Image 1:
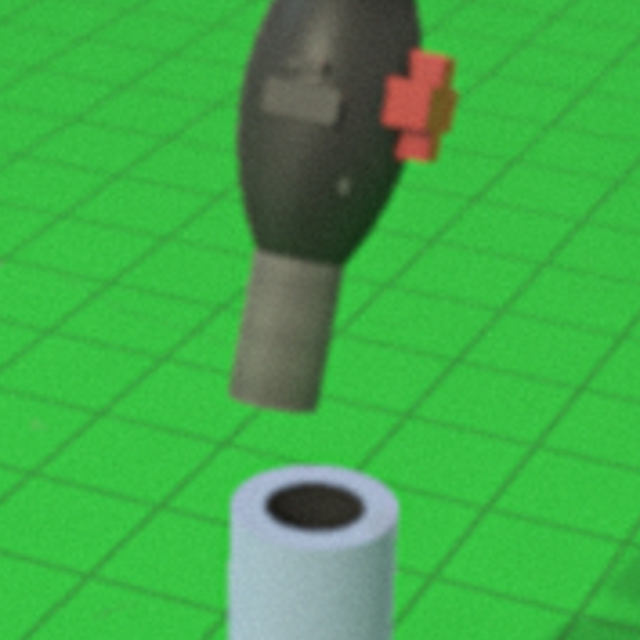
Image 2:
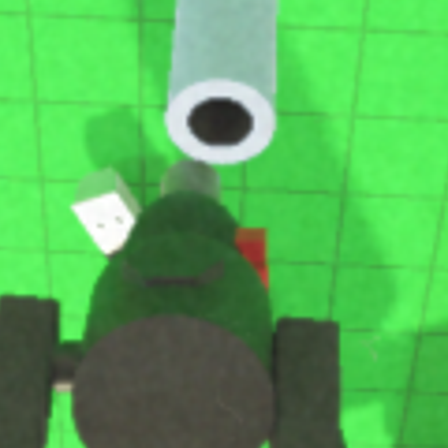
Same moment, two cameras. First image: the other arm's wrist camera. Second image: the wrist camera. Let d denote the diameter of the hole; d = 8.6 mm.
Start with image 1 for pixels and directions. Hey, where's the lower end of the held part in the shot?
[272, 404]

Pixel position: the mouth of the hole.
[314, 506]

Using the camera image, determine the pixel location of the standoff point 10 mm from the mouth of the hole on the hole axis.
[318, 398]

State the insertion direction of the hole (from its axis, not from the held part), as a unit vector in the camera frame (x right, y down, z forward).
[-0.03, 0.91, 0.42]

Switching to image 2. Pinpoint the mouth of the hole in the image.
[220, 122]

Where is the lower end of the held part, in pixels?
[191, 185]

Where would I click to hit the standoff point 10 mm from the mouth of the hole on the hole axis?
[217, 176]

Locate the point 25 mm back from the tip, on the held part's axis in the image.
[184, 268]

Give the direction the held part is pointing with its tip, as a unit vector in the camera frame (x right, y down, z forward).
[0.01, -0.47, 0.88]

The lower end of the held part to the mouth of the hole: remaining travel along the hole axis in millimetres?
10 mm

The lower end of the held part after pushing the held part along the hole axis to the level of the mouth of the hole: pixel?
[195, 133]

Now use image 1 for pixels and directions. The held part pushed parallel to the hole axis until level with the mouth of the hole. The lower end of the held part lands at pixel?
[269, 508]

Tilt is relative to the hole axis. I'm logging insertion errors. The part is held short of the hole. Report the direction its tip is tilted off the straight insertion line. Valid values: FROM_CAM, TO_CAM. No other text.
TO_CAM

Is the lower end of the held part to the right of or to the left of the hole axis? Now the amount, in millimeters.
4 mm left

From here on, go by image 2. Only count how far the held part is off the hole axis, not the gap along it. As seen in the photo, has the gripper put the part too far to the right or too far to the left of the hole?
It has put it too far to the left.

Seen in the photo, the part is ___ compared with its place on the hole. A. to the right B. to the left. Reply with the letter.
B
